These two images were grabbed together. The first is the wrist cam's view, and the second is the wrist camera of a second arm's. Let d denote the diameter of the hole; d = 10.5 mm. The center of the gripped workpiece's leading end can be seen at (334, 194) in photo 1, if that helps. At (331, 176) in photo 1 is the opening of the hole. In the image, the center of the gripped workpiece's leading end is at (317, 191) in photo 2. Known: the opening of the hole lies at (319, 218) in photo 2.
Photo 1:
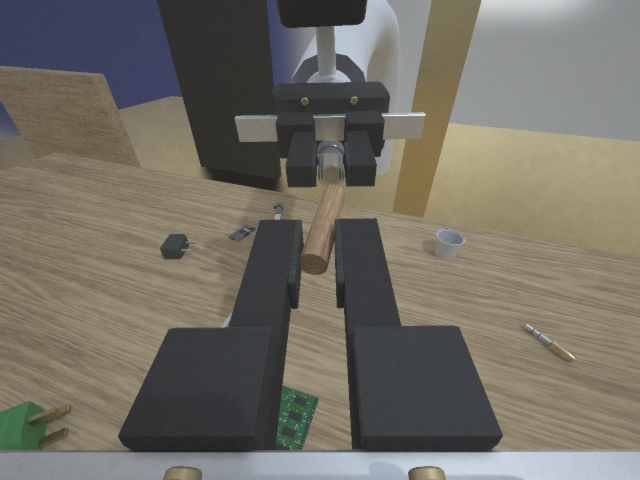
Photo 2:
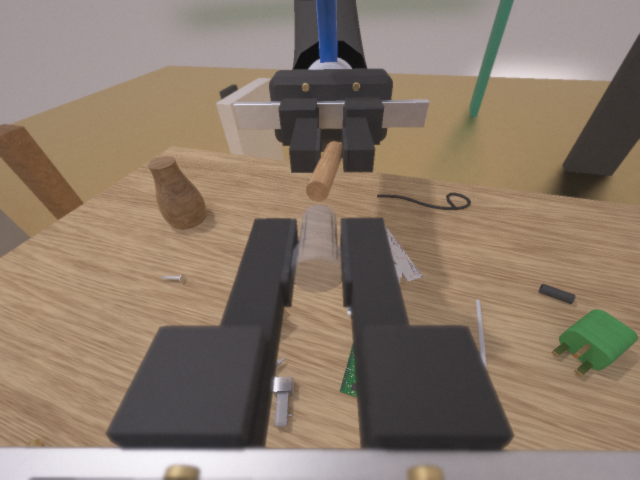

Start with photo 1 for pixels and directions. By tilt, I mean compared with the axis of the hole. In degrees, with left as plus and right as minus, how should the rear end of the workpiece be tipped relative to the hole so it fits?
-10.7°
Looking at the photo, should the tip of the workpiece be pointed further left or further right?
It should be pointed further left.
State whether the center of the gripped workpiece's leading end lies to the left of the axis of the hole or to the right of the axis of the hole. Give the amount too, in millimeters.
Right, 1.3 mm
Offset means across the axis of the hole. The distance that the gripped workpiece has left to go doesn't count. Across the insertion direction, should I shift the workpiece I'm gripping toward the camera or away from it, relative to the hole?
I should shift it away from the camera.
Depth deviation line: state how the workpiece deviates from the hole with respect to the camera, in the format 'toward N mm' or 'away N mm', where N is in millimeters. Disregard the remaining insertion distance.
toward 0.8 mm
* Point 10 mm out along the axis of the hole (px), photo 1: (331, 186)
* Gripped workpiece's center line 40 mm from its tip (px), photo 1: (316, 253)
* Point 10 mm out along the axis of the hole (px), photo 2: (319, 204)
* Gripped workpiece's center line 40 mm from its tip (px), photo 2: (333, 154)
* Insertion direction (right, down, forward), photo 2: [-0.01, 0.66, -0.75]
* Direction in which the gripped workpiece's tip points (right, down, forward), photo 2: [-0.19, 0.64, -0.74]
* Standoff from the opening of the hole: 18.9 mm
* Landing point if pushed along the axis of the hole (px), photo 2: (315, 217)
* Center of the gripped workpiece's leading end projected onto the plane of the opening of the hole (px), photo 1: (333, 175)
